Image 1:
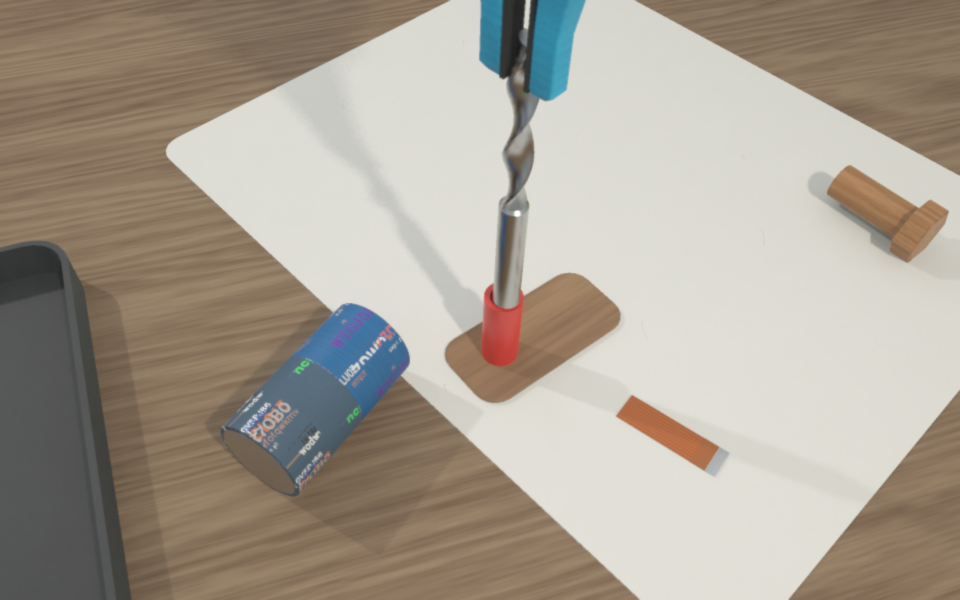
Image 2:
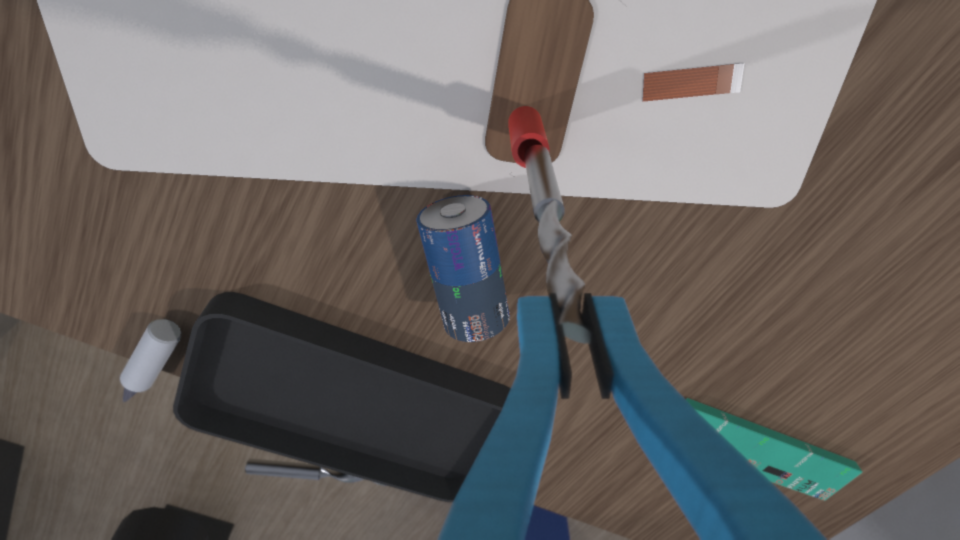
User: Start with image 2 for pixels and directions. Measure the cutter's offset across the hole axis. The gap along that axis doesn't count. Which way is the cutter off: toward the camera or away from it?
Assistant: Away from the camera, 1.9 mm.

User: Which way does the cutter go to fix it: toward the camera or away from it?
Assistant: Toward the camera, 1.9 mm.

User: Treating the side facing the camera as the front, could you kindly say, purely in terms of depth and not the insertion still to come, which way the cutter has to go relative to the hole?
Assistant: Toward the front

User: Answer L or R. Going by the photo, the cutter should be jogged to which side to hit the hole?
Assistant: L

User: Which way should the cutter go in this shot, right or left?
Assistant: It should go left.

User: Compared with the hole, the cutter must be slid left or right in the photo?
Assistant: Left
